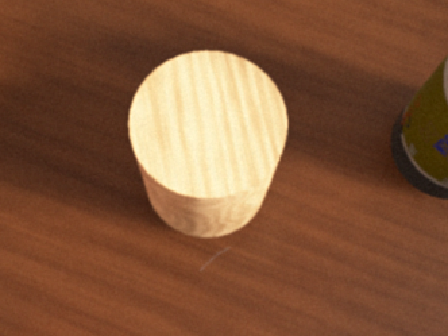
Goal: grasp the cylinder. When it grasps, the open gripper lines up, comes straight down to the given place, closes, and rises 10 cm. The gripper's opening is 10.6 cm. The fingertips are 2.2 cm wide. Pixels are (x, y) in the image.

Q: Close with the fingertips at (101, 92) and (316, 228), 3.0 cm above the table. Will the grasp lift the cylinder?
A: Yes
